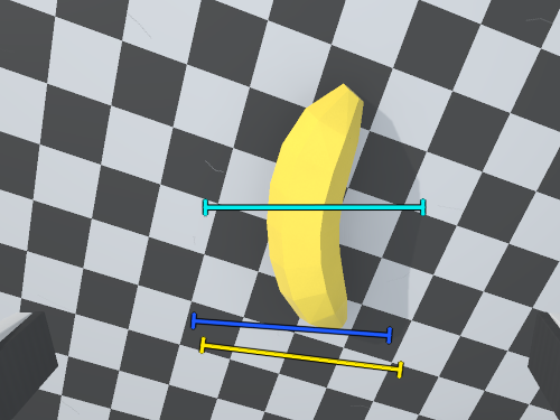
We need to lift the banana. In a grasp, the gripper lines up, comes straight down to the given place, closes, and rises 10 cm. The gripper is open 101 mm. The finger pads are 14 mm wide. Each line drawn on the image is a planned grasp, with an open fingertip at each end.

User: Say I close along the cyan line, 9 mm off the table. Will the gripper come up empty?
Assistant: No.
